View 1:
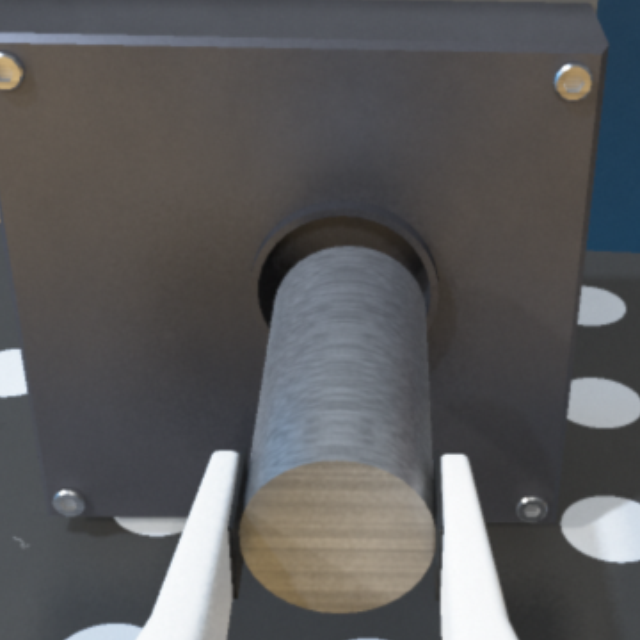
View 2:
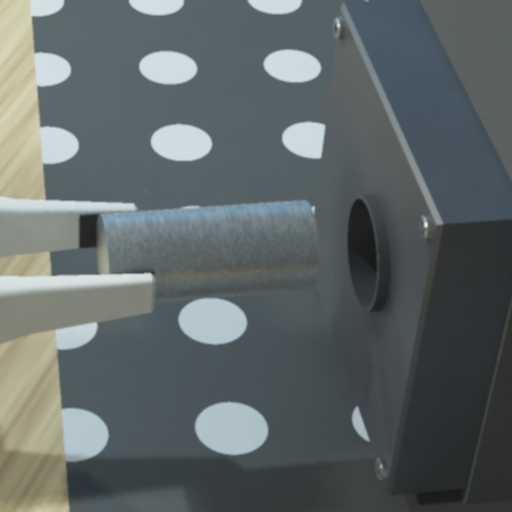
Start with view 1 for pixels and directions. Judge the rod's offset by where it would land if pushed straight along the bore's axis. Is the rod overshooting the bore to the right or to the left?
right
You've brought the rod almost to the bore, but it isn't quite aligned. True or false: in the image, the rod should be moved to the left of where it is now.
True
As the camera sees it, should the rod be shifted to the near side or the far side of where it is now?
the far side
